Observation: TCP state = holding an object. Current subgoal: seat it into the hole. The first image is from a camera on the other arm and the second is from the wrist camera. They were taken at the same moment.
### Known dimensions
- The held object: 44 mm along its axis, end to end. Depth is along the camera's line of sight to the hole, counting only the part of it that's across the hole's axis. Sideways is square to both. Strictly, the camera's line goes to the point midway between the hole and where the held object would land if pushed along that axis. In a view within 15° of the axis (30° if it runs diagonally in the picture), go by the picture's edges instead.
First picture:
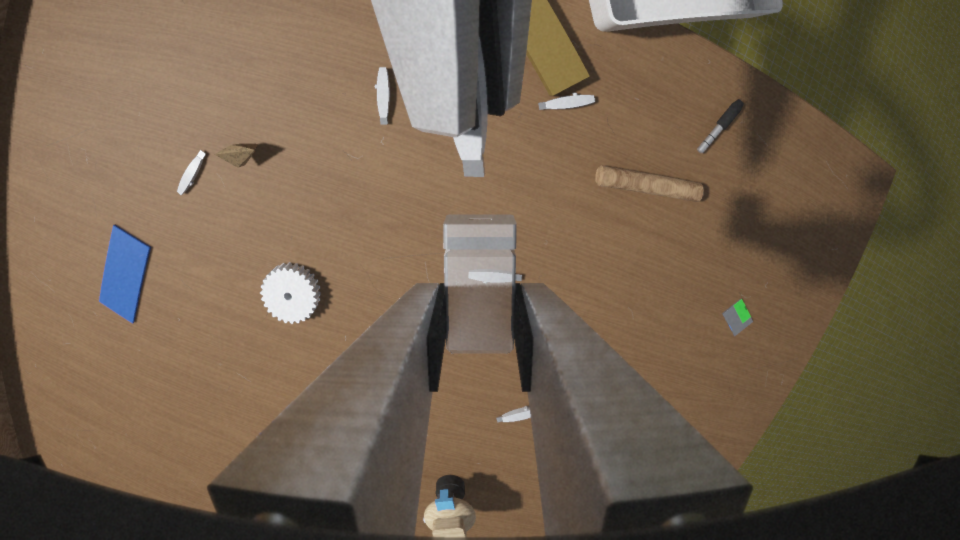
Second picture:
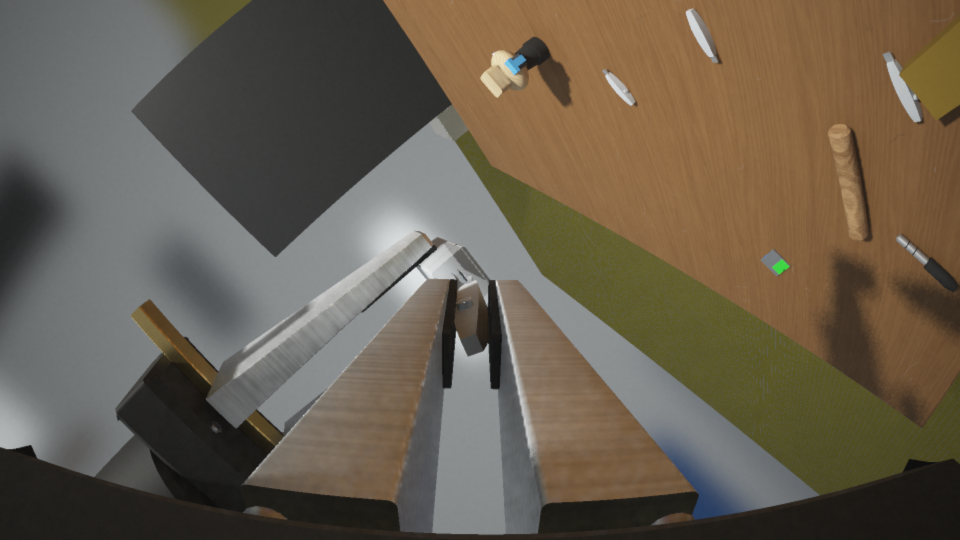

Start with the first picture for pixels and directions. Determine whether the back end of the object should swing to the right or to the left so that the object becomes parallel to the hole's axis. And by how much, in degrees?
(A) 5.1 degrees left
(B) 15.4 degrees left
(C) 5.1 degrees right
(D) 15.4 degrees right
C
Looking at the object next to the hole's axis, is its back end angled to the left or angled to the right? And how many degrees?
Left, 5.1 degrees
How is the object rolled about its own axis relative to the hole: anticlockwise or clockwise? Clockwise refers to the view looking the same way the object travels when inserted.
Clockwise
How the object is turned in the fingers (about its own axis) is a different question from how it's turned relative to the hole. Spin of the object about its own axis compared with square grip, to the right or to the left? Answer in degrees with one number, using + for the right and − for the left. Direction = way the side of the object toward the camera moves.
23.0
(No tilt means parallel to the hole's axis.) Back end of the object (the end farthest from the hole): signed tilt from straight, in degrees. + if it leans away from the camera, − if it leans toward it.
-20.1°
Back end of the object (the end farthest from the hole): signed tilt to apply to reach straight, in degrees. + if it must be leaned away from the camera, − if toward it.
20.1°
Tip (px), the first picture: (474, 175)
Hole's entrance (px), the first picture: (479, 219)
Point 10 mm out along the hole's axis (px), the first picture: (479, 182)
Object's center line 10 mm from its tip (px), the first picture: (471, 140)
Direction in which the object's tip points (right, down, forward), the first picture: [0.09, 0.80, 0.59]
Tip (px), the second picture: (472, 283)
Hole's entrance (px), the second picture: (463, 280)
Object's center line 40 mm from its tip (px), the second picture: (471, 338)
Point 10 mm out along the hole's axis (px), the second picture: (473, 285)
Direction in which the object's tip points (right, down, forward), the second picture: [-0.01, -0.31, 0.95]
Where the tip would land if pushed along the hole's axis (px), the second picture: (461, 277)
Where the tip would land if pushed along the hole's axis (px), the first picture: (474, 219)
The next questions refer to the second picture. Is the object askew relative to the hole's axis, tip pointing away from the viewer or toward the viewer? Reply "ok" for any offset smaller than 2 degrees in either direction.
Away
